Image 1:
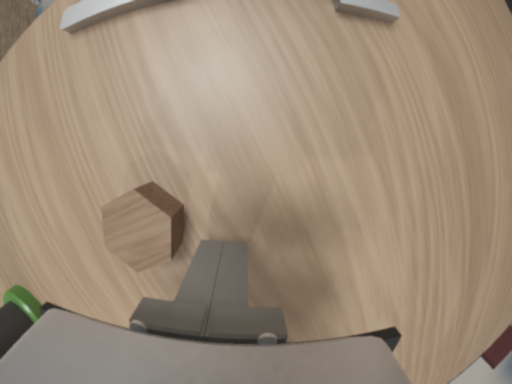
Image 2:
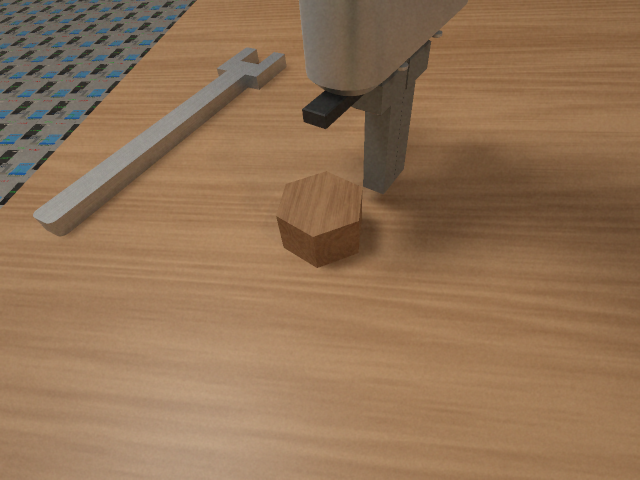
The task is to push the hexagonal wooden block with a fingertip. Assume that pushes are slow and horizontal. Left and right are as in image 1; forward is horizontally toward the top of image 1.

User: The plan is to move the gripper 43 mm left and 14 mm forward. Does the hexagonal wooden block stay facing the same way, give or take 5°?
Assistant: Yes
